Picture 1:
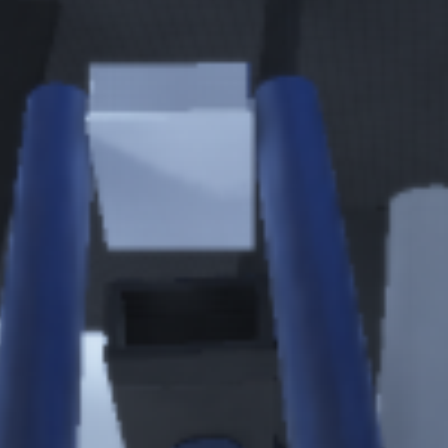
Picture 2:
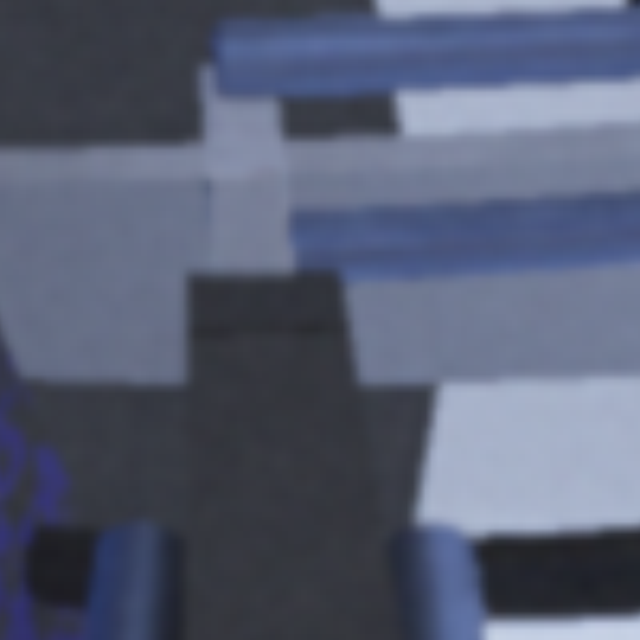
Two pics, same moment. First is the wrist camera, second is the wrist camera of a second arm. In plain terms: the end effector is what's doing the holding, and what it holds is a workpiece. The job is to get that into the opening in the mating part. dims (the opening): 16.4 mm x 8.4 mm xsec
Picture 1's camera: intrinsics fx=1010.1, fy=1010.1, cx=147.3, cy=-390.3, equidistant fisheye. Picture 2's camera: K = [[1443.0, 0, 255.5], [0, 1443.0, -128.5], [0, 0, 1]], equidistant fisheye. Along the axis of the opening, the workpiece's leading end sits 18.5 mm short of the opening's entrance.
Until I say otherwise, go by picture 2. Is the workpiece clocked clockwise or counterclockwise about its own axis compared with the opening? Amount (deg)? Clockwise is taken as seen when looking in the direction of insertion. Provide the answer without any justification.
Clockwise, 3 degrees
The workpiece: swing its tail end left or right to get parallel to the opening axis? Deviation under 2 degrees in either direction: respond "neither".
neither
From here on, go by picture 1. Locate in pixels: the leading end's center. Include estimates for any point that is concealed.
[181, 225]
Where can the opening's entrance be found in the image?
[189, 315]
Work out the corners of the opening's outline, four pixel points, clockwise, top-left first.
[120, 290], [255, 283], [260, 338], [119, 346]
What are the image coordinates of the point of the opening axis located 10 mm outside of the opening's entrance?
[185, 271]
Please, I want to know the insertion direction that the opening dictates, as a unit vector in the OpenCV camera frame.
[0.07, 0.95, 0.31]
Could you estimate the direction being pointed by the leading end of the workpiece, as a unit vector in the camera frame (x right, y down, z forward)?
[0.07, 0.95, 0.31]
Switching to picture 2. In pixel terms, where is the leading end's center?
[250, 244]
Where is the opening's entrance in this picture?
[265, 368]
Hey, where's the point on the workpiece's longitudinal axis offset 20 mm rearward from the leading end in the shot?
[242, 138]
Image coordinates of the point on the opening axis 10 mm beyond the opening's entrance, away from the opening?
[259, 297]
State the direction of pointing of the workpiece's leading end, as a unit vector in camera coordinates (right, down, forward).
[0.04, 0.32, -0.95]
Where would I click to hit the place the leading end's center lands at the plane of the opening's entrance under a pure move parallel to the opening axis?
[258, 368]
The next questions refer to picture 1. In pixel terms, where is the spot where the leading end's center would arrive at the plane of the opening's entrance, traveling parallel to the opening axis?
[189, 312]
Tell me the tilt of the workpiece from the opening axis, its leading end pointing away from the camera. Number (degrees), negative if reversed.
0
